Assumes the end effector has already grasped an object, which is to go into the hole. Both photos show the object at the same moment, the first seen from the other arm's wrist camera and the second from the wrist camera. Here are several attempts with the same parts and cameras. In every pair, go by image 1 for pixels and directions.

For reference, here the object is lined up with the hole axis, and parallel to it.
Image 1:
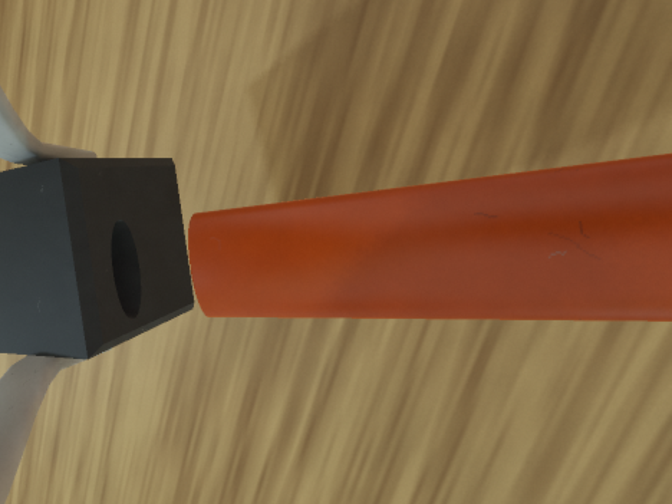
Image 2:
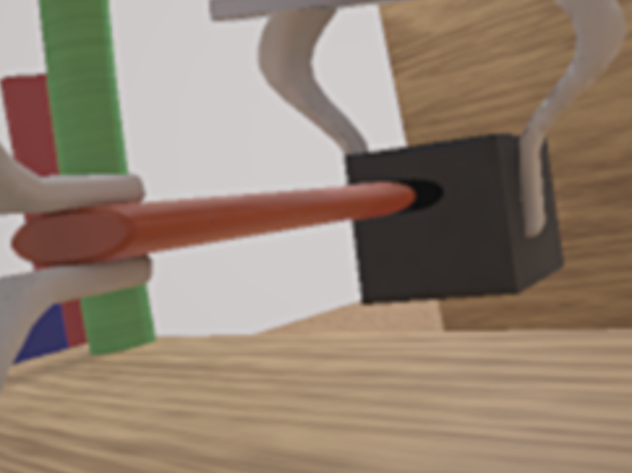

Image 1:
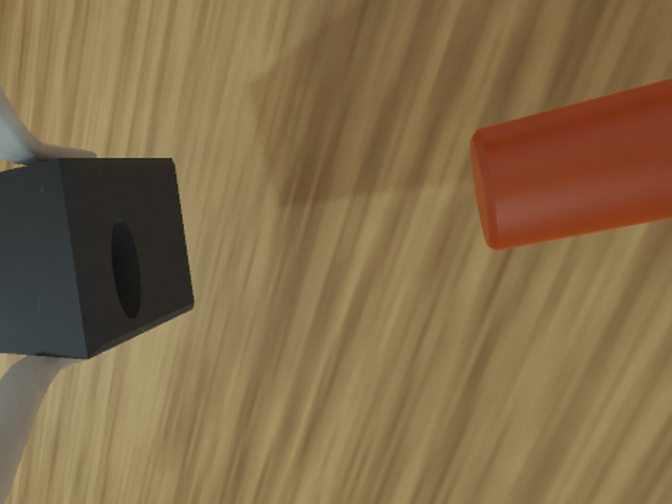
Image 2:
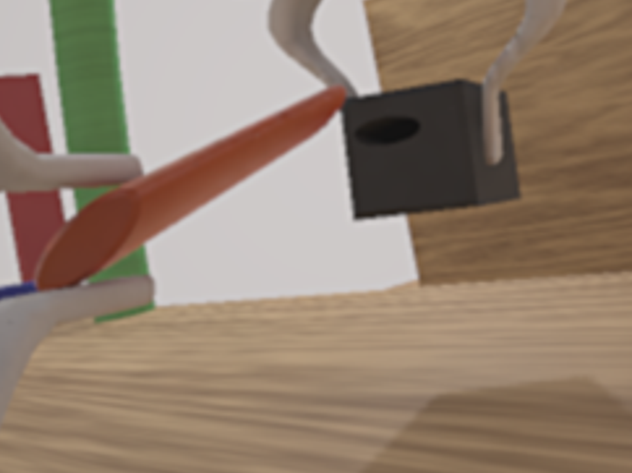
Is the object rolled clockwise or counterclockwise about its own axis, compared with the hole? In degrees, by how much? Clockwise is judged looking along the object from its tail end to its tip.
32° counterclockwise
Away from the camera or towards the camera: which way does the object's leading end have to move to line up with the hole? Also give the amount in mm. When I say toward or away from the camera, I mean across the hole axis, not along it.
1 mm away
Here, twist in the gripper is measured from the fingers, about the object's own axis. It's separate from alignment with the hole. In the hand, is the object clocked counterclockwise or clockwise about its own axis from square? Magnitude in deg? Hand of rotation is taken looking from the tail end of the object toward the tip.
32° counterclockwise
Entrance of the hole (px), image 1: (126, 269)
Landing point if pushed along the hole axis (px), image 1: (120, 234)

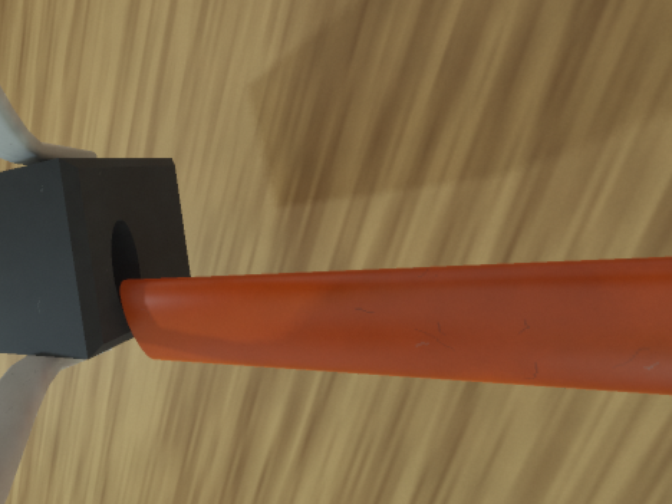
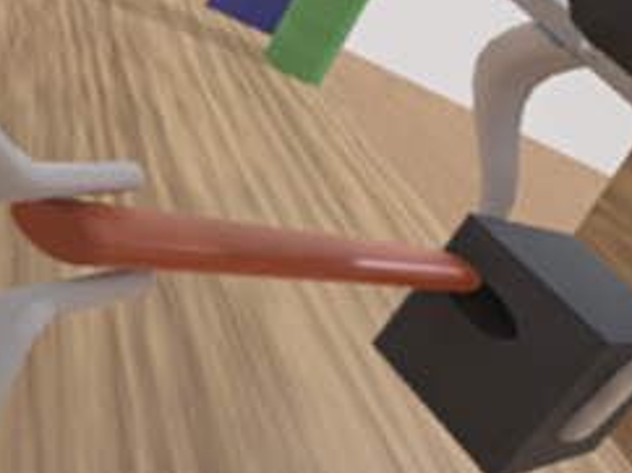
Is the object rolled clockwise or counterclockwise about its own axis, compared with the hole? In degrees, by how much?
22° counterclockwise
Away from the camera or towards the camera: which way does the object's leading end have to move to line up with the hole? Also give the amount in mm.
2 mm towards
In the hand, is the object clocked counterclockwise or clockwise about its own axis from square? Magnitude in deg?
22° clockwise
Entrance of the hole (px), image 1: (126, 269)
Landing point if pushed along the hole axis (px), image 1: (134, 320)
